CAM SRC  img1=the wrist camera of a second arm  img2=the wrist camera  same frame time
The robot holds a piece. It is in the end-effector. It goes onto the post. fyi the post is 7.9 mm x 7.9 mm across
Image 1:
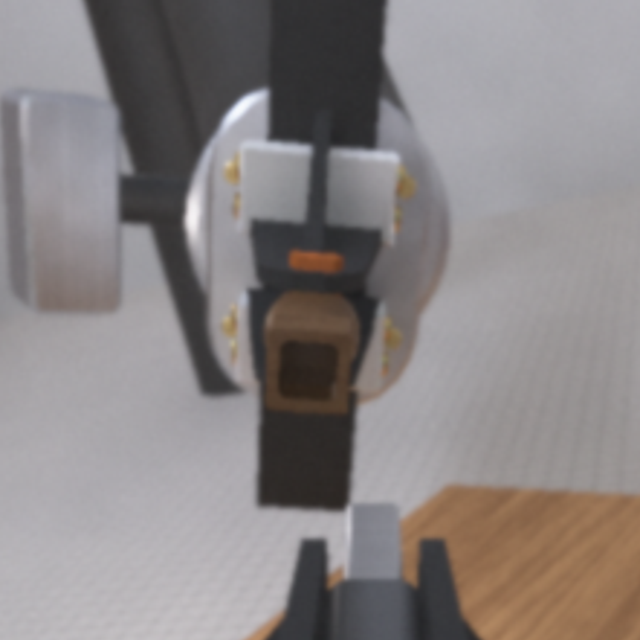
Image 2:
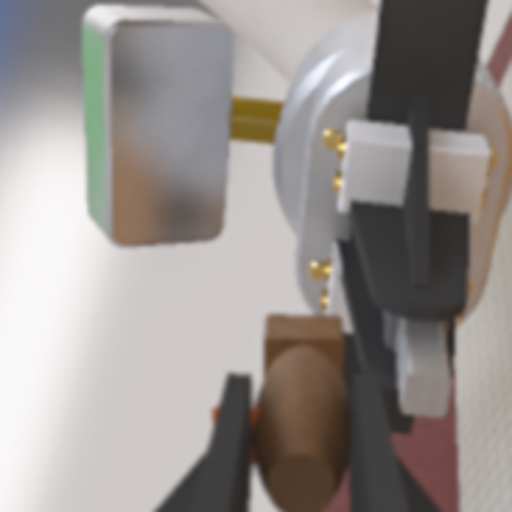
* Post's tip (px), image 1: (373, 527)
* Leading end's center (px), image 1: (308, 371)
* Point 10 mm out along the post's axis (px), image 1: (373, 500)
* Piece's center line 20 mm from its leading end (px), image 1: (311, 339)
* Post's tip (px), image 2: (426, 395)
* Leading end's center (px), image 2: (303, 348)
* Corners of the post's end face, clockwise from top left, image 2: (406, 372), (453, 377), (445, 418), (400, 413)
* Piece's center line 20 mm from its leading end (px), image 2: (302, 407)
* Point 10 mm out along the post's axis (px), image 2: (430, 425)
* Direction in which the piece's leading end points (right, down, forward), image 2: [-0.01, -0.50, 0.86]
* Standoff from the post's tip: 6.4 mm
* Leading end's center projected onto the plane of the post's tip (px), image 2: (305, 332)
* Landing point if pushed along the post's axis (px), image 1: (305, 385)

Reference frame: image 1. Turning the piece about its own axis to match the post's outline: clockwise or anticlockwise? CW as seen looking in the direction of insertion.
Clockwise

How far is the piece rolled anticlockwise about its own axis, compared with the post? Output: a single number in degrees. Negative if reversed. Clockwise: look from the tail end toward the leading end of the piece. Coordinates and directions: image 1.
5

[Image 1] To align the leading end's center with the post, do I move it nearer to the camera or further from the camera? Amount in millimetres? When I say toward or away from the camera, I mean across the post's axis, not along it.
20.8 mm further

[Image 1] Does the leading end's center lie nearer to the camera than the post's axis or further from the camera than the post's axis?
Nearer

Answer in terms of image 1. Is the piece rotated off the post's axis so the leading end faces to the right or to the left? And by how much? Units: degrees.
1 deg right

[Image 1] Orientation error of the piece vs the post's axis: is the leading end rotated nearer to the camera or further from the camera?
Nearer

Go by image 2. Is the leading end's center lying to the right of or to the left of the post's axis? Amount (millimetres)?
20.1 mm left

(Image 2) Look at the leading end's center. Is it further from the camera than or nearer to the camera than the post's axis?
Nearer

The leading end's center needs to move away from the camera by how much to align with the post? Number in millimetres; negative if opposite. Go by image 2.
12.5
